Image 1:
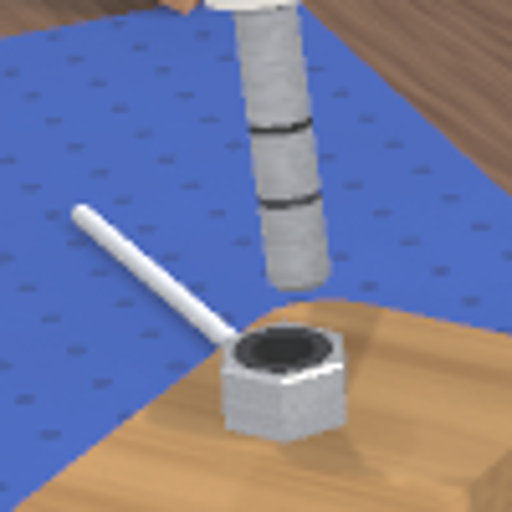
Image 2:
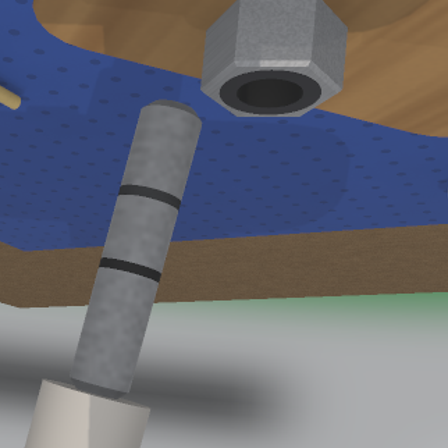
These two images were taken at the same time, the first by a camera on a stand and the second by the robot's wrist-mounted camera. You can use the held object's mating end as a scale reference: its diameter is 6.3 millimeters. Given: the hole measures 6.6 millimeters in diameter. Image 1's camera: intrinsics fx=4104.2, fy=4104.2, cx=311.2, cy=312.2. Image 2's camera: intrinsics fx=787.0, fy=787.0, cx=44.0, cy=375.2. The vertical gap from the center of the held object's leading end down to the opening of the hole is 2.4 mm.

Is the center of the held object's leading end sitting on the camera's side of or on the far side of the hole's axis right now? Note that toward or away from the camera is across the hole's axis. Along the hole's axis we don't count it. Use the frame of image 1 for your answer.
Far side

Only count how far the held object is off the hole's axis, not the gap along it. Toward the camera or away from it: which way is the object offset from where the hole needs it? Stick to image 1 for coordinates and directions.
Away

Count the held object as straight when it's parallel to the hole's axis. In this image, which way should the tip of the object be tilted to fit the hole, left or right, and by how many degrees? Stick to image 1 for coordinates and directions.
Left, 4 degrees

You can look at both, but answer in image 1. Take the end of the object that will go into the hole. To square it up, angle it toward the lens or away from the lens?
Away from the lens

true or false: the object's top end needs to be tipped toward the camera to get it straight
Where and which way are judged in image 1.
true
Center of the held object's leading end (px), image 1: (300, 286)
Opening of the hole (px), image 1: (282, 349)
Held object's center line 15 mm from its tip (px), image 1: (282, 142)
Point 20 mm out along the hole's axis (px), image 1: (271, 165)
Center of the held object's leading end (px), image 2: (173, 108)
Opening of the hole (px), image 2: (269, 93)
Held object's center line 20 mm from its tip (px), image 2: (122, 299)
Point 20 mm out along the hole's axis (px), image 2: (251, 288)
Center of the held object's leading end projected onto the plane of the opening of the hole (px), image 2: (176, 85)
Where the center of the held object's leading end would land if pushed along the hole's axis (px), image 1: (302, 307)

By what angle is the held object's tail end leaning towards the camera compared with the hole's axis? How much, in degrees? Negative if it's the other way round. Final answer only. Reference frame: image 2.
-5

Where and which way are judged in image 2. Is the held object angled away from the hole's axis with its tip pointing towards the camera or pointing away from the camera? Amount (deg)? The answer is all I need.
5° towards
